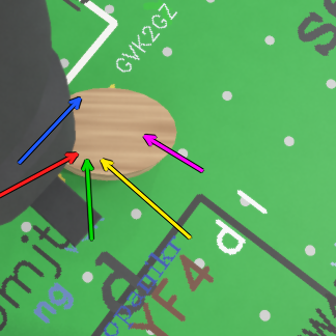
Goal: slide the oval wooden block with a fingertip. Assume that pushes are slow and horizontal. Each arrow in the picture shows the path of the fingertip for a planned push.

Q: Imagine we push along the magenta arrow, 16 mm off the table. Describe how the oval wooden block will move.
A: It slides, and turns counterclockwise by about 10° (seen from above).
